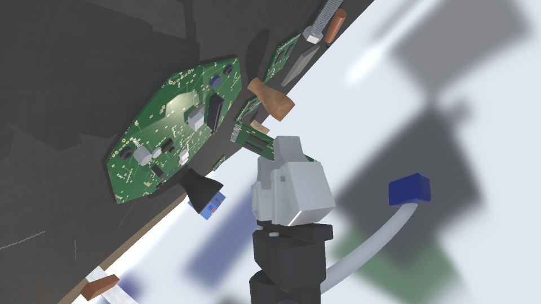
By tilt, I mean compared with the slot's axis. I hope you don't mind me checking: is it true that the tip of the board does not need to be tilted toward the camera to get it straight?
Yes

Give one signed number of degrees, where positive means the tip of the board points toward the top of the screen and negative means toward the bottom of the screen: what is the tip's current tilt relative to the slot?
-15

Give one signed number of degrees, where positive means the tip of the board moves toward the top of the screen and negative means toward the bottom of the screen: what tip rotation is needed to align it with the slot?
15
